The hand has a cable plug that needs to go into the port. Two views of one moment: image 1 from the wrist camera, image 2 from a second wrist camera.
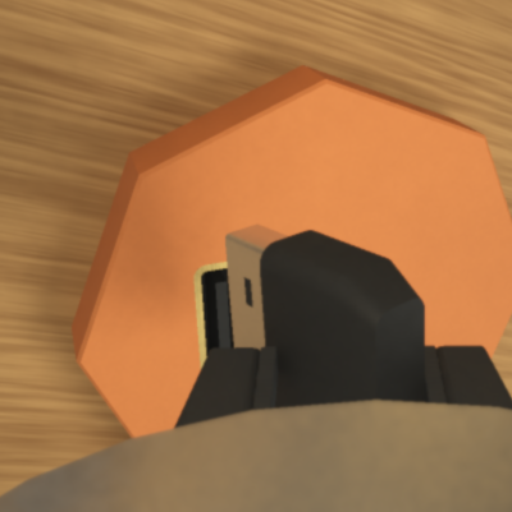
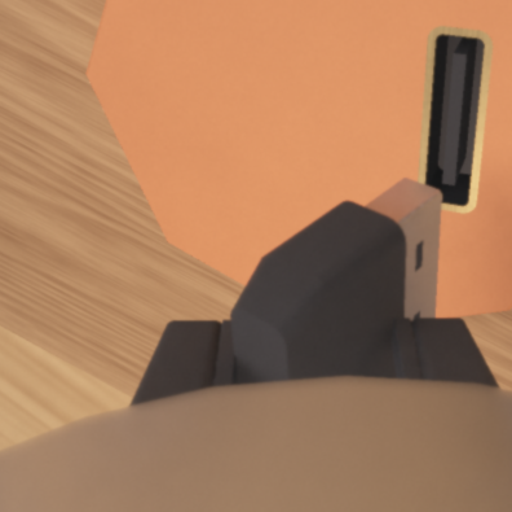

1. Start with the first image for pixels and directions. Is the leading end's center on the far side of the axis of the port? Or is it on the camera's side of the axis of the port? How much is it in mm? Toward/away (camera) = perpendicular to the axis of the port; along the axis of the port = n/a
12.8 mm to the camera's side

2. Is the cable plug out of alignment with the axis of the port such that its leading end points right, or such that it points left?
left

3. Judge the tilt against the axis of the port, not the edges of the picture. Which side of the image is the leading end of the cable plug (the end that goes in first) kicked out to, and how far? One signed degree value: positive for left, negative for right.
21°
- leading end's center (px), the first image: [248, 310]
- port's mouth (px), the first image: [225, 338]
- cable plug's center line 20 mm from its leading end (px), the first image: [340, 359]
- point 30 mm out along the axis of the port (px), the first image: [276, 446]
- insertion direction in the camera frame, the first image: [-0.38, -0.34, 0.86]
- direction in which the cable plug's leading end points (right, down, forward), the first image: [-0.69, -0.22, 0.69]
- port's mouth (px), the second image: [452, 123]
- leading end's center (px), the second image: [419, 264]
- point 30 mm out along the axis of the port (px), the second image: [402, 229]
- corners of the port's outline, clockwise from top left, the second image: [435, 32], [485, 38], [468, 207], [423, 199]
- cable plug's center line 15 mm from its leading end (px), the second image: [351, 322]
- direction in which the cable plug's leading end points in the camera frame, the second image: [0.63, -0.40, 0.67]
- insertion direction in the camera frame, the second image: [0.30, -0.44, 0.85]
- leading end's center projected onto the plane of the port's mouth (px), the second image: [443, 206]
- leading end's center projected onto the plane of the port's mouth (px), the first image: [223, 265]
